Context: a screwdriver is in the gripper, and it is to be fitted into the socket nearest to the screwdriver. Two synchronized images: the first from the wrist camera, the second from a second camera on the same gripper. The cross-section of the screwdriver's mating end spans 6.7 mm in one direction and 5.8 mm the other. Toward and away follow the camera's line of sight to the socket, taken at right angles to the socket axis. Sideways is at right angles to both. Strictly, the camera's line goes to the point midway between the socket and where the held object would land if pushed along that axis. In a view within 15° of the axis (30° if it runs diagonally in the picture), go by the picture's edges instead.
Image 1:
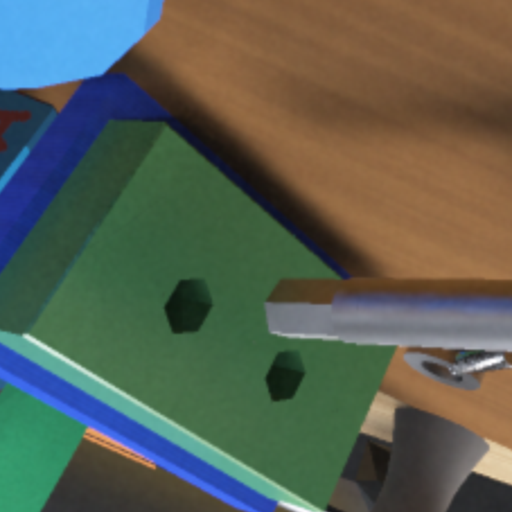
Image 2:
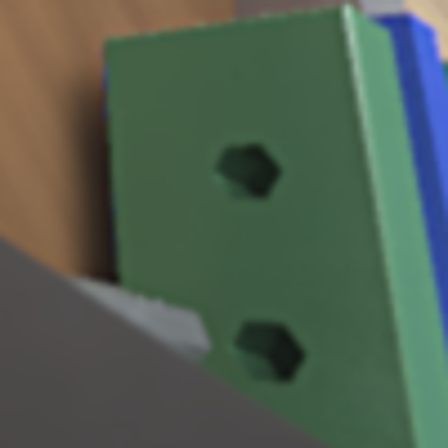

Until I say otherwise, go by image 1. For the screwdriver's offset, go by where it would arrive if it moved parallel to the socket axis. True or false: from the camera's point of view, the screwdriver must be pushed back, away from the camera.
True
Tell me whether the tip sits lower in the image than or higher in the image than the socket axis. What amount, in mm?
1.6 mm higher
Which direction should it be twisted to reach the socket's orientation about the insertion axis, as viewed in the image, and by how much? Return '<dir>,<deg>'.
counterclockwise,13
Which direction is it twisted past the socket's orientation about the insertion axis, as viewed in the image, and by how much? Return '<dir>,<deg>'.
clockwise,13
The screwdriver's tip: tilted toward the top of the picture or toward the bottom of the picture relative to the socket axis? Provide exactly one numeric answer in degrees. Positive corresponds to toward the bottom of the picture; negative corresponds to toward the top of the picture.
6
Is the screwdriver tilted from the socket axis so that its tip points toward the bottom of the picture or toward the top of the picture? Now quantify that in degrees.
6° down
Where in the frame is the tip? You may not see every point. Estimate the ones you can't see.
[283, 307]
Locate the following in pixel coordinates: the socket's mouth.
[189, 305]
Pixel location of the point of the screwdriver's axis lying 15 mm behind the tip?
[389, 311]
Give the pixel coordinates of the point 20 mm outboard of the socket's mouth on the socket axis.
[309, 327]
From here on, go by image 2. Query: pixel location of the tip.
[178, 338]
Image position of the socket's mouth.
[267, 350]
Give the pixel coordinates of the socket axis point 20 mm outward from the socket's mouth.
[170, 320]
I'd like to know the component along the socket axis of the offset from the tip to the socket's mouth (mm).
16.0
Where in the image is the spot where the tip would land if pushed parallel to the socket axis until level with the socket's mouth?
[255, 361]
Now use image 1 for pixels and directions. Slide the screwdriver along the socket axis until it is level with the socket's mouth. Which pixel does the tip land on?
[188, 291]
